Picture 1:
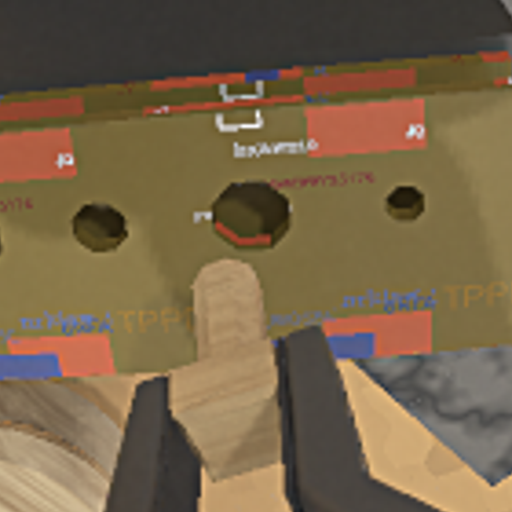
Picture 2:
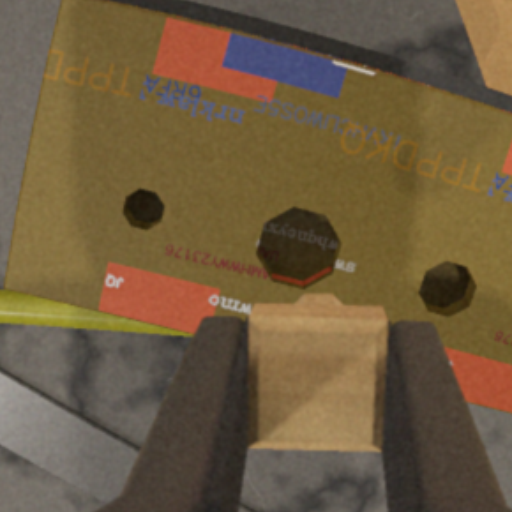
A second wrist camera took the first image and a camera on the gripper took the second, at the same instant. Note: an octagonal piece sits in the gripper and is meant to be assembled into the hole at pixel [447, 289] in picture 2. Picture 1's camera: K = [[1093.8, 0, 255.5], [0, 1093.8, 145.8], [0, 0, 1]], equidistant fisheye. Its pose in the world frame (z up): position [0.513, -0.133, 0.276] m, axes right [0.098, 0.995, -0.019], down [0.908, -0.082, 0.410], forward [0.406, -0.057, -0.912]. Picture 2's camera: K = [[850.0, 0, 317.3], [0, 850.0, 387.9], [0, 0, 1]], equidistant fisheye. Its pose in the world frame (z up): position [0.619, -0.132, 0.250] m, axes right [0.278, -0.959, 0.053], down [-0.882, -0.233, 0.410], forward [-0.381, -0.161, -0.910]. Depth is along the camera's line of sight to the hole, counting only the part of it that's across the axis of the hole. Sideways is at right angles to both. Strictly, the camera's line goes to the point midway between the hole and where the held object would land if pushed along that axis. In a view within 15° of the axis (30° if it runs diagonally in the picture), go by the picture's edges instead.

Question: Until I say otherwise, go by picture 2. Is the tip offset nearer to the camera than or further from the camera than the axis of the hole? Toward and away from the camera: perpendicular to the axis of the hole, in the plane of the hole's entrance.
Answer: Nearer

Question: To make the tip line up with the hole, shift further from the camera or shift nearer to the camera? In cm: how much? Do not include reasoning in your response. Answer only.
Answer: Further, 1.10 cm

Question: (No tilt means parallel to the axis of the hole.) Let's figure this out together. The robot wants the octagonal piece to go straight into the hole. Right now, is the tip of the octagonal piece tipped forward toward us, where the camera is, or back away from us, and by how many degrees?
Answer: Back away from us, 9 degrees.

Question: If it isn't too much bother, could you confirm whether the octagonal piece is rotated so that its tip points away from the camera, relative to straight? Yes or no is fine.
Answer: Yes

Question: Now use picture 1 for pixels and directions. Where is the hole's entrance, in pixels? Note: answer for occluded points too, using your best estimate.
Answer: (99, 227)

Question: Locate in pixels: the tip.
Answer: (226, 284)

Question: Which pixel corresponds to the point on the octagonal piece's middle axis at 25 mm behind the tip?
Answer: (242, 420)

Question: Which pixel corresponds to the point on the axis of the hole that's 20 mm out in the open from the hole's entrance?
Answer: (78, 296)

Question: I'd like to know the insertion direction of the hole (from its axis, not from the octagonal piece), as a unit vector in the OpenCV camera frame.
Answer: [0.02, -0.41, 0.91]

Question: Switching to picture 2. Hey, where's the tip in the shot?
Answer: (318, 327)

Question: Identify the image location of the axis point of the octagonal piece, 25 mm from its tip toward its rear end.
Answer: (316, 379)

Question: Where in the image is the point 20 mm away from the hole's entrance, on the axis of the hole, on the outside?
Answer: (477, 335)

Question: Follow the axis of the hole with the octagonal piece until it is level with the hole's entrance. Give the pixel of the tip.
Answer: (309, 271)

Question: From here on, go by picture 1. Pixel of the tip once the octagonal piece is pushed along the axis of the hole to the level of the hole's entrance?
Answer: (233, 200)
